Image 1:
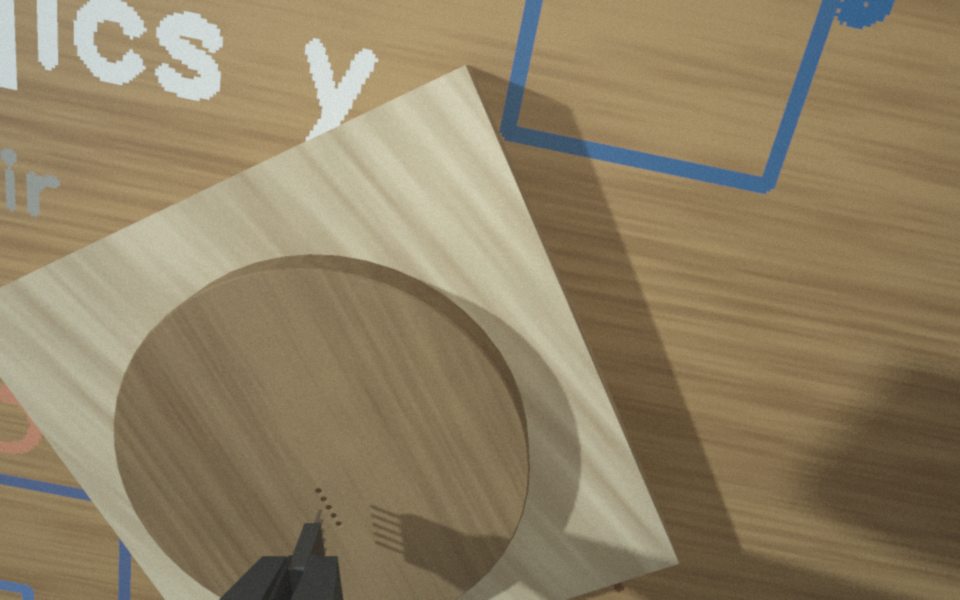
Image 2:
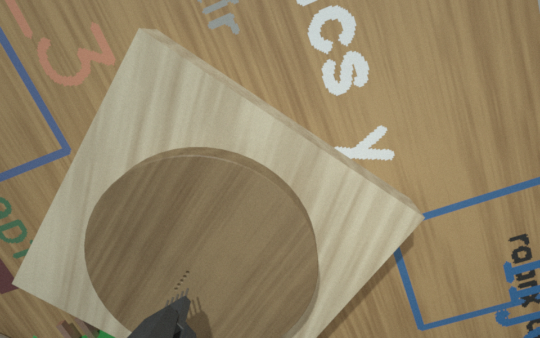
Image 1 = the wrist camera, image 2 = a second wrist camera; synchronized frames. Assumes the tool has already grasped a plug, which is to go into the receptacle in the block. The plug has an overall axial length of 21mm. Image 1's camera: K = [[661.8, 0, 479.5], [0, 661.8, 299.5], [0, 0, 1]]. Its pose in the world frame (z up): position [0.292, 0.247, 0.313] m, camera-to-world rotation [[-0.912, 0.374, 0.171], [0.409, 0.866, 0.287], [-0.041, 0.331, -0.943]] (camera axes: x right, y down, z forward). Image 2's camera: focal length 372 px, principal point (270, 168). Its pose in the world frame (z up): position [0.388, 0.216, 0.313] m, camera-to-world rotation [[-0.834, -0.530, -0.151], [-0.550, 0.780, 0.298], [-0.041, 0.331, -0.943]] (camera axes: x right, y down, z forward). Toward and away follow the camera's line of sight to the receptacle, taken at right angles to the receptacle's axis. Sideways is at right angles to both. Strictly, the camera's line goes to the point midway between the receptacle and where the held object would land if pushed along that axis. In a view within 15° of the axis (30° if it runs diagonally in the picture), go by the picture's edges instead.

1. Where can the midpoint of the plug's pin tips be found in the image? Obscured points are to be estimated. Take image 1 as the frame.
(322, 530)
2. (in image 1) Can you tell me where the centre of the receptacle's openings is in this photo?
(329, 507)
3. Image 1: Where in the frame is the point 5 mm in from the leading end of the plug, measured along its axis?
(317, 544)
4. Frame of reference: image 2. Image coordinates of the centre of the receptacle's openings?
(181, 281)
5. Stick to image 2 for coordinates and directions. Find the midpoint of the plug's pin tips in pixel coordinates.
(177, 294)
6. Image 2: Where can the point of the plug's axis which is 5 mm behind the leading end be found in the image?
(175, 303)
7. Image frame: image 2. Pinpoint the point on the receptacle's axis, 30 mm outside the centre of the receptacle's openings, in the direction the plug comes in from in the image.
(158, 334)
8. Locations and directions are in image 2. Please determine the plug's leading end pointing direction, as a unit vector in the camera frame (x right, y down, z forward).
[-0.01, -0.36, 0.93]
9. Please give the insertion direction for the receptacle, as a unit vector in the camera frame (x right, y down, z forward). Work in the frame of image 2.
[0.04, -0.33, 0.94]
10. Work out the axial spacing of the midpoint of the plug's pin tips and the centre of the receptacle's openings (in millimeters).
8.4
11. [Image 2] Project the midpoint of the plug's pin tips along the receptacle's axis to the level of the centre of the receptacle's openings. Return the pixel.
(183, 281)
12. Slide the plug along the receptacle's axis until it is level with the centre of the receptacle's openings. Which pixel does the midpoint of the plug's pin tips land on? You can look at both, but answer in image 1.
(331, 506)
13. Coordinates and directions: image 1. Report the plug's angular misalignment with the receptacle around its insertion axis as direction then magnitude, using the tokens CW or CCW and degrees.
CW 22
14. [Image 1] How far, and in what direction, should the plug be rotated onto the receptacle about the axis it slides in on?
22 degrees counterclockwise
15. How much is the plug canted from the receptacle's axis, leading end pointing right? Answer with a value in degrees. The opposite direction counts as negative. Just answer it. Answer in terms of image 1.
-3
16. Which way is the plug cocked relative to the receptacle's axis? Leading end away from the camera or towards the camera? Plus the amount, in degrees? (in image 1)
3° away
